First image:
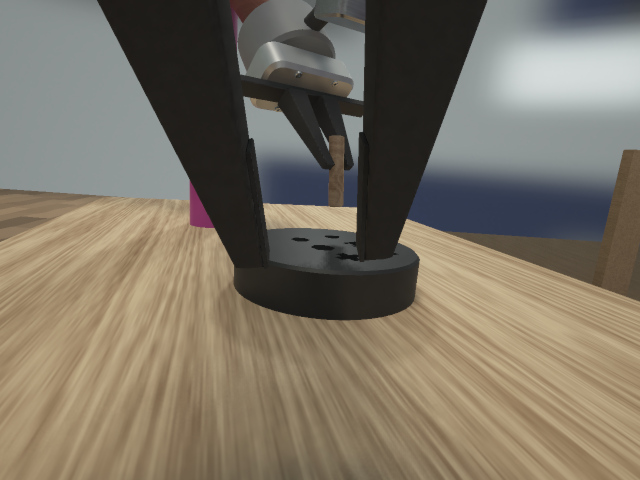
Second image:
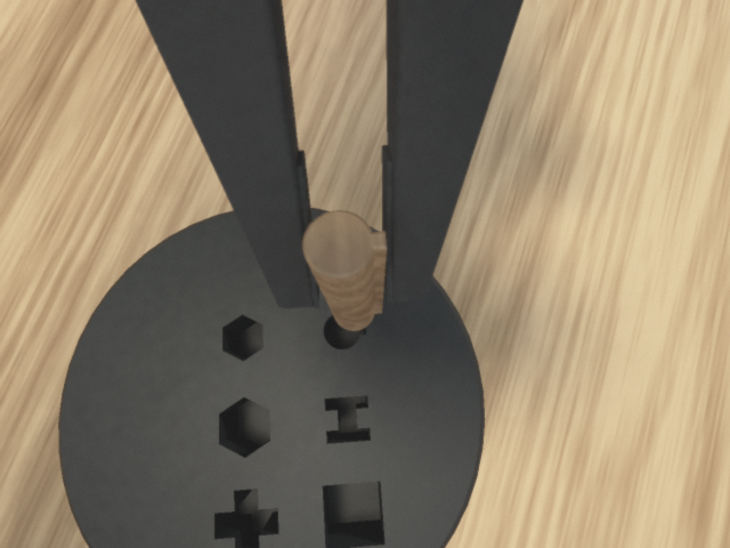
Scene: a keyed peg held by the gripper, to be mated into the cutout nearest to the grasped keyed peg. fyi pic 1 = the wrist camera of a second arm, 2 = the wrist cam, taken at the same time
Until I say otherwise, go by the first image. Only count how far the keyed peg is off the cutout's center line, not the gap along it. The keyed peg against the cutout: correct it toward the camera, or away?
toward the camera
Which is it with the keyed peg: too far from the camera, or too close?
Too far from the camera, 4.6 mm.
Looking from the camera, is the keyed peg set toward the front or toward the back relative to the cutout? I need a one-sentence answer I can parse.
It is set toward the back.
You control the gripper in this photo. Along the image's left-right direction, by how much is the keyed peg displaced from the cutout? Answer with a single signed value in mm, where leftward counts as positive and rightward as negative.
-0.8 mm
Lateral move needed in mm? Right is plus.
-0.8 mm
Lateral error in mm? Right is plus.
0.8 mm
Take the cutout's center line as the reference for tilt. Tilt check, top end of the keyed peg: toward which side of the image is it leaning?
Left
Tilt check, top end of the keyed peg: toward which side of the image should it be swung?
Right
